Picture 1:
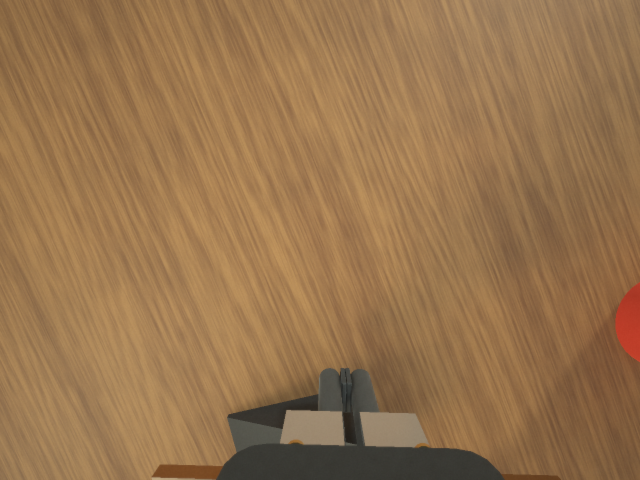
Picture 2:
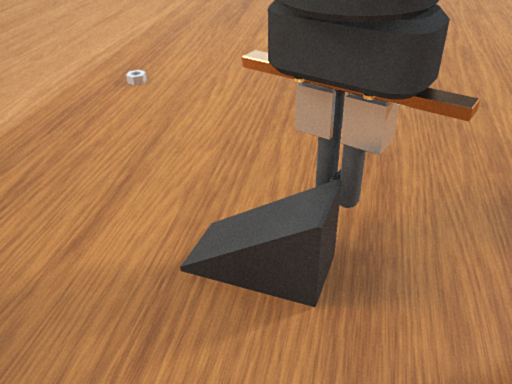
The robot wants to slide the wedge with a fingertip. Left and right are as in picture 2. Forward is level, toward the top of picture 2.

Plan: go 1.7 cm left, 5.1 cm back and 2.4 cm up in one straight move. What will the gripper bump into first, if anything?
The wedge
